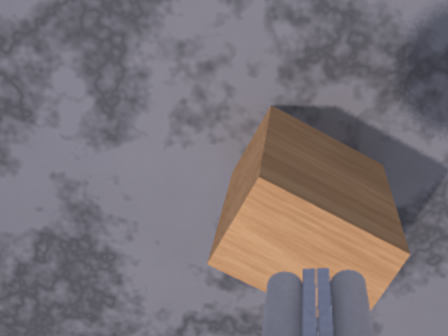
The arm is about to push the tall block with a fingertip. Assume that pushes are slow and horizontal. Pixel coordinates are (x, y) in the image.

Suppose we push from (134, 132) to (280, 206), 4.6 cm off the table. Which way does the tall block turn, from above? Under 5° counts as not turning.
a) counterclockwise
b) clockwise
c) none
c
